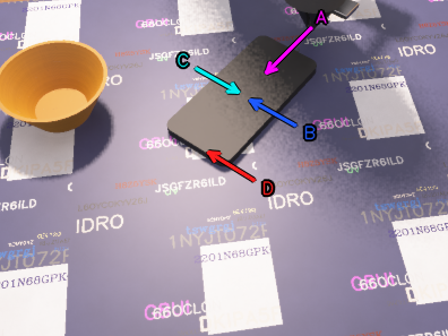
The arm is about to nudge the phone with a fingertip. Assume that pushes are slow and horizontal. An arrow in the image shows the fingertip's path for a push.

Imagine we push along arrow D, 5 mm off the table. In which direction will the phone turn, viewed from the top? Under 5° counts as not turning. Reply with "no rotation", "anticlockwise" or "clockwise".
clockwise

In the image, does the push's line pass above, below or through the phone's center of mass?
Below it

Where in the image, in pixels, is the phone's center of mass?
(244, 96)

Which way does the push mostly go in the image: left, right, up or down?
left
